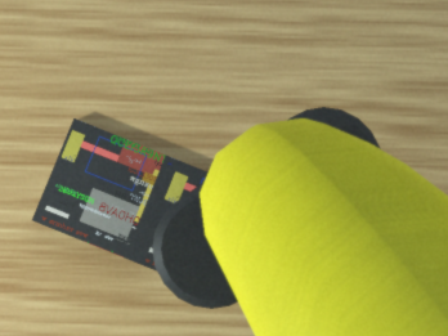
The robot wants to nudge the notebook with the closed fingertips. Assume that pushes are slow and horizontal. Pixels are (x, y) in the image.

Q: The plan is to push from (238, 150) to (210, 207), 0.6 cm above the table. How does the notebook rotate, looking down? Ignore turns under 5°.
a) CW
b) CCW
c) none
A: a
